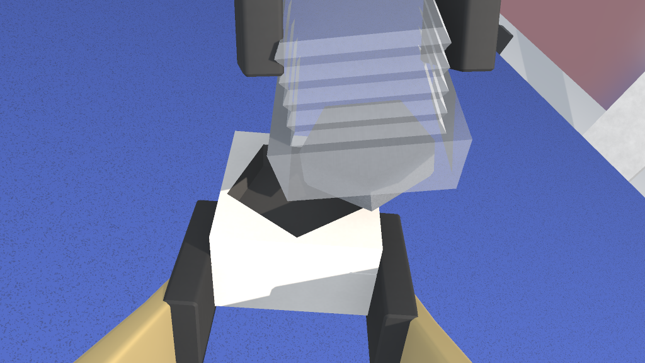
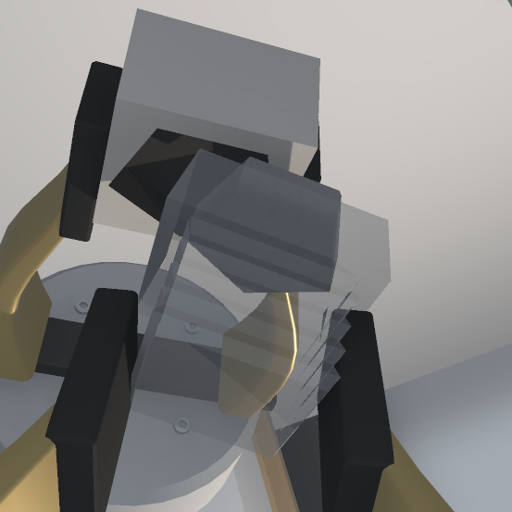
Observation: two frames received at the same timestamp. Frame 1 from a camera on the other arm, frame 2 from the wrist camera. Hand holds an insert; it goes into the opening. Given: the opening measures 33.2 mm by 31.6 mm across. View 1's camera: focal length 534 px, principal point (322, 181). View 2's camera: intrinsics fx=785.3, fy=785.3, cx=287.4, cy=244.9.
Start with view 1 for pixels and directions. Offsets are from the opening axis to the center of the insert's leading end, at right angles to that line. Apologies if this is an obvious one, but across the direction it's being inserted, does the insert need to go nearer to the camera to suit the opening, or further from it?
nearer

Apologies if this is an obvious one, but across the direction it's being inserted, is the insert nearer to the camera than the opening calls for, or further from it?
further

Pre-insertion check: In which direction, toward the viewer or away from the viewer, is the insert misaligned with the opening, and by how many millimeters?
Away from the viewer, 4 mm

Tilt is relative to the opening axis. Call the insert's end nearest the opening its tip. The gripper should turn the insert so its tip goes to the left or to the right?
So the tip goes to the left.

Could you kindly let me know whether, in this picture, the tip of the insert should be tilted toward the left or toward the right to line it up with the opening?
The tip should be tilted toward the left.

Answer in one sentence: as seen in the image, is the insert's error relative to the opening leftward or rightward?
Its error is rightward.
